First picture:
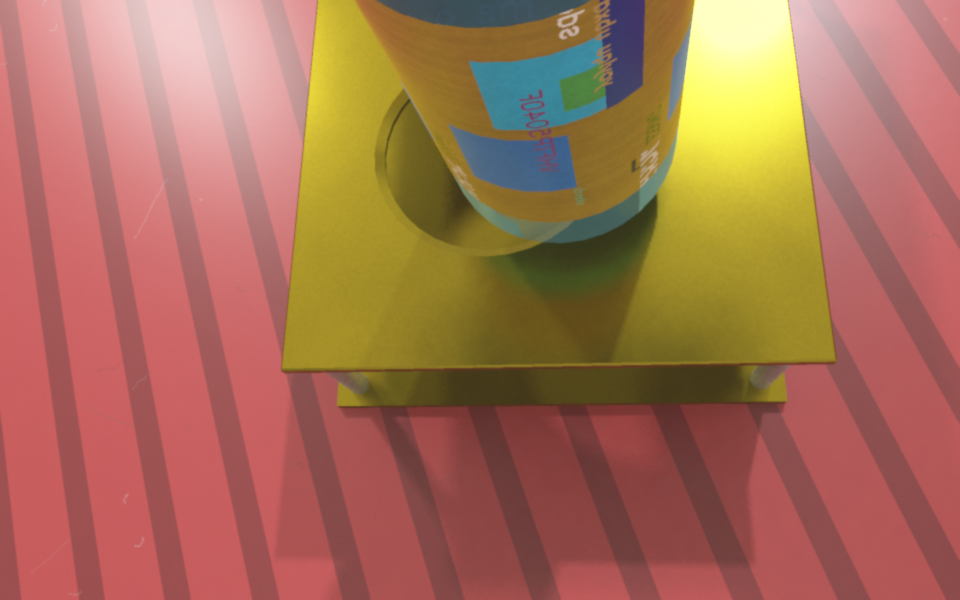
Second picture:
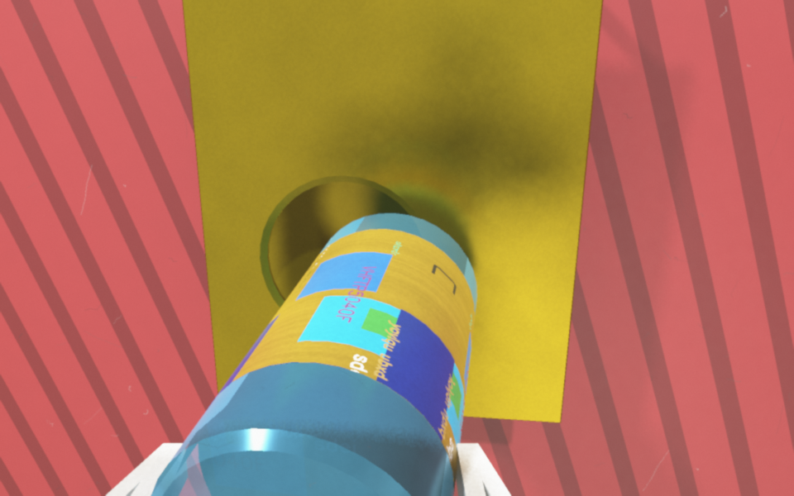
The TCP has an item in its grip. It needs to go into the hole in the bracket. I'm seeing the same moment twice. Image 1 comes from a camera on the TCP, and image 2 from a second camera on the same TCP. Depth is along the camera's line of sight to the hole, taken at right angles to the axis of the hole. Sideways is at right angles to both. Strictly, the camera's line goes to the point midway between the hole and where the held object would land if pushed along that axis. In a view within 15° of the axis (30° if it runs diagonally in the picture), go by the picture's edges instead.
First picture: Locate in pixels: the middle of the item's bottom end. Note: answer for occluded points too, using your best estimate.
(561, 139)
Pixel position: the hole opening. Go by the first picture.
(489, 146)
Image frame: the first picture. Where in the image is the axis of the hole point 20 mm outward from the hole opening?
(477, 94)
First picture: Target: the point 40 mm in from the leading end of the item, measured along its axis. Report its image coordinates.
(539, 26)
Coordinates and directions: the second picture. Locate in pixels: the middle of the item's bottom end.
(395, 287)
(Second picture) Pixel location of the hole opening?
(345, 262)
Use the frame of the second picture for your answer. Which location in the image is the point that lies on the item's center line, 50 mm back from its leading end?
(355, 391)
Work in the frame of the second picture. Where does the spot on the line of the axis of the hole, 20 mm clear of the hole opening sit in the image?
(331, 286)
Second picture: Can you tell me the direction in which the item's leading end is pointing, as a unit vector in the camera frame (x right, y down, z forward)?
[0.17, -0.38, 0.91]
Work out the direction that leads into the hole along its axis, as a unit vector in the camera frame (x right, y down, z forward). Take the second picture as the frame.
[0.11, -0.31, 0.95]
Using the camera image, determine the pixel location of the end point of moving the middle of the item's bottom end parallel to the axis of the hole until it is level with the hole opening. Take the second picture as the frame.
(398, 277)
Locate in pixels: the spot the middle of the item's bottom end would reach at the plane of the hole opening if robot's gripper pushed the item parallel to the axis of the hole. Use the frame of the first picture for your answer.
(562, 159)
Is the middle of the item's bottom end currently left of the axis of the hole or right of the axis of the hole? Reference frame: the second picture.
right
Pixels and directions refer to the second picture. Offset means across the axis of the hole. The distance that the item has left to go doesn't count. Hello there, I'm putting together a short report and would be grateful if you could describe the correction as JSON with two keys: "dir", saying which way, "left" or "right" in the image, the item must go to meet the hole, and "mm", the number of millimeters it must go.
{"dir": "left", "mm": 16.2}
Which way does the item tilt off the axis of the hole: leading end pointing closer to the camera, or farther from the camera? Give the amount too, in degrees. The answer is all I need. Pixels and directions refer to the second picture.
closer, 6°
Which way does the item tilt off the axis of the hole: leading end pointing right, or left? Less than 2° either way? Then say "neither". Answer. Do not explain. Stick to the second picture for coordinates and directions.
neither
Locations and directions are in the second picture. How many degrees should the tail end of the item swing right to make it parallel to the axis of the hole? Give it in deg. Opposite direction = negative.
+1
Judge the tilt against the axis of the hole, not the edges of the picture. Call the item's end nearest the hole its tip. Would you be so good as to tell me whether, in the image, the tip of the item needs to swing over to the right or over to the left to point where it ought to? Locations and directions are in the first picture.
It needs to swing 4° over to the left.
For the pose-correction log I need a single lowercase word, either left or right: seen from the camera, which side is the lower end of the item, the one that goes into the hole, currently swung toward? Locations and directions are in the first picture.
right
